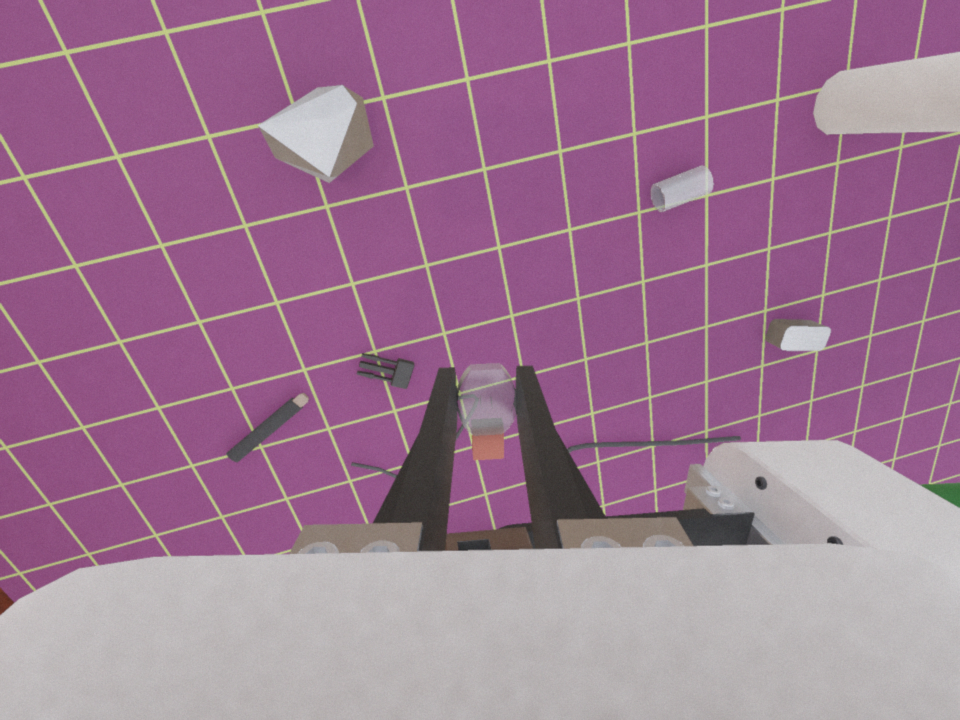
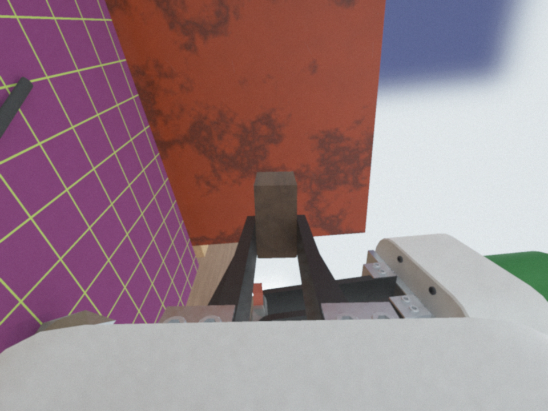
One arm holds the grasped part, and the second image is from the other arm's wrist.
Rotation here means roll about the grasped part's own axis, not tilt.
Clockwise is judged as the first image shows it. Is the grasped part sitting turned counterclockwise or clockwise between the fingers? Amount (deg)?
4 degrees counterclockwise
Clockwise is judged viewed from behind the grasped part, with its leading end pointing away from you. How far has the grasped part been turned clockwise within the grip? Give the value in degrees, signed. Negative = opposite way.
-4
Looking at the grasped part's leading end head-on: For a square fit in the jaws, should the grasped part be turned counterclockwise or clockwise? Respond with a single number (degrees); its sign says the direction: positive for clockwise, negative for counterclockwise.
-4
